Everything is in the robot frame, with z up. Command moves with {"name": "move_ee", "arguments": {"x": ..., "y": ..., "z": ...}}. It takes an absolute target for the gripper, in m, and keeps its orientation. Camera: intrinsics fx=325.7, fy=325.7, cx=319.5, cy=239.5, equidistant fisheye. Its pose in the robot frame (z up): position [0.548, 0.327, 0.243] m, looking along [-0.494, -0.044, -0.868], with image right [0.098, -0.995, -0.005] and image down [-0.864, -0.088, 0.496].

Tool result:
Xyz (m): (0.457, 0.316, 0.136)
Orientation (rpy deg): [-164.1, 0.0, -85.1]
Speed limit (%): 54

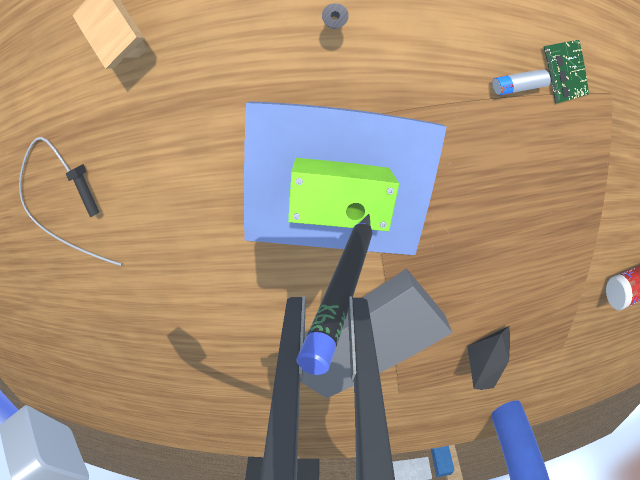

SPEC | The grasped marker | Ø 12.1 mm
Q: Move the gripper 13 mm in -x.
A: {"name": "move_ee", "arguments": {"x": 0.444, "y": 0.316, "z": 0.136}}

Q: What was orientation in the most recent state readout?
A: [-164.1, 0.0, -85.1]
